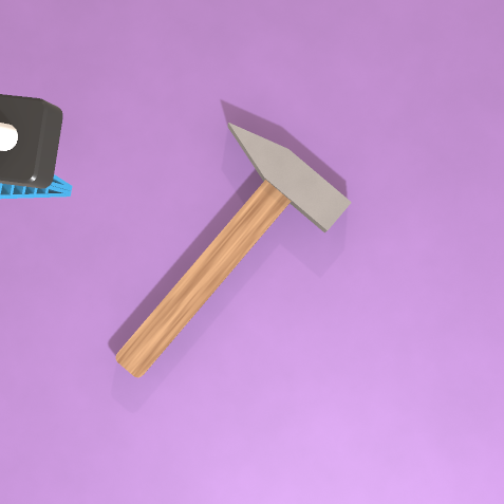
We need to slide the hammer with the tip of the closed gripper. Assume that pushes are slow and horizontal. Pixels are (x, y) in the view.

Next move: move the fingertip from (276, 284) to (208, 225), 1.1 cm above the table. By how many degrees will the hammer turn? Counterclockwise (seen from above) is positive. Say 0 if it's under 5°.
-36
